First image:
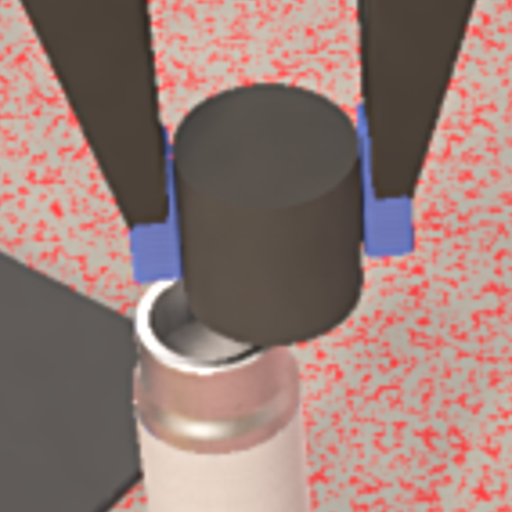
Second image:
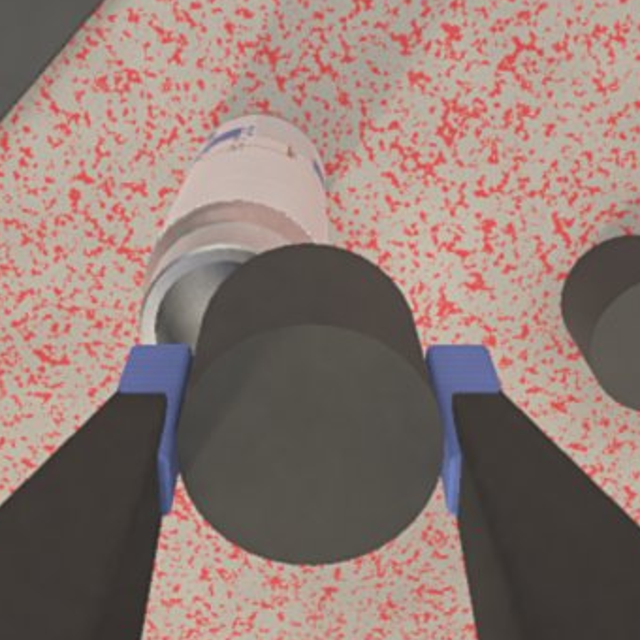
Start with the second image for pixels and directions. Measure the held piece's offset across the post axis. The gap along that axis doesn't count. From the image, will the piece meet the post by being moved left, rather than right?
Yes

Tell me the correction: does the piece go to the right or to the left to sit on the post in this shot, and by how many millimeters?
To the left, 11 millimeters
